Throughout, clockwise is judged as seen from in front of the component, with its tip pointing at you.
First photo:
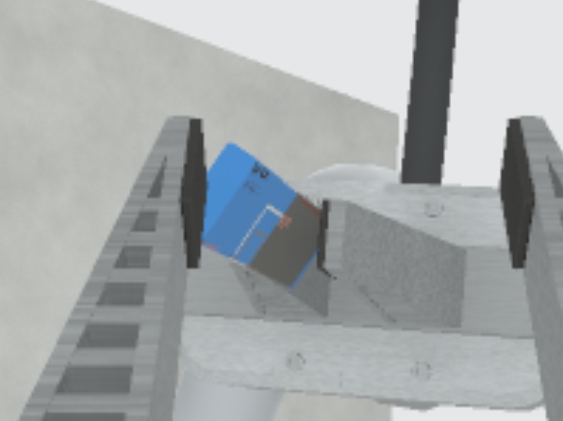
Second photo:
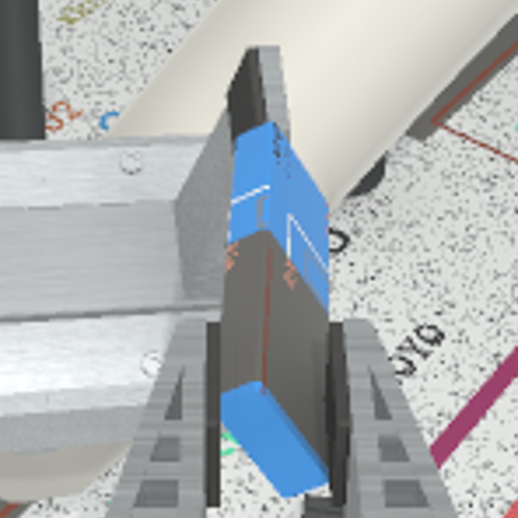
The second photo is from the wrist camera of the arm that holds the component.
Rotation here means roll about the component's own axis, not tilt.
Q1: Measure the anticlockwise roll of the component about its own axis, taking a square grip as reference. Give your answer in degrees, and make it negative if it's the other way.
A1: -30.4

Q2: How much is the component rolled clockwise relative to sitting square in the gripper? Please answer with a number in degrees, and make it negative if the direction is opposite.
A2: 30.4
